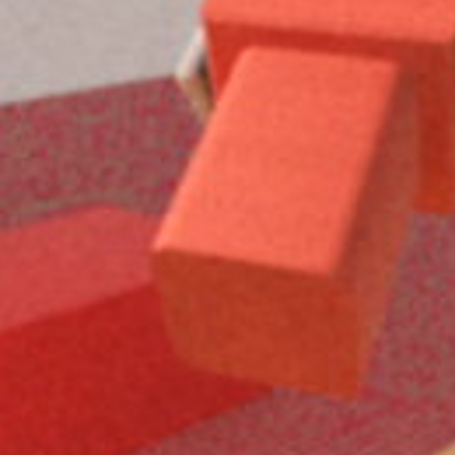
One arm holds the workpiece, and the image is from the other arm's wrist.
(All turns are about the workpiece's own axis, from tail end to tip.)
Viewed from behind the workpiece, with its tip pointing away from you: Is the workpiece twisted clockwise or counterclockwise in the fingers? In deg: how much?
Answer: counterclockwise, 17°
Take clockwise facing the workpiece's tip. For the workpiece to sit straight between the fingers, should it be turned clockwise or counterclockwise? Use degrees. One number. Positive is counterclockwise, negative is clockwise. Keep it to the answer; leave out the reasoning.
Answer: 17
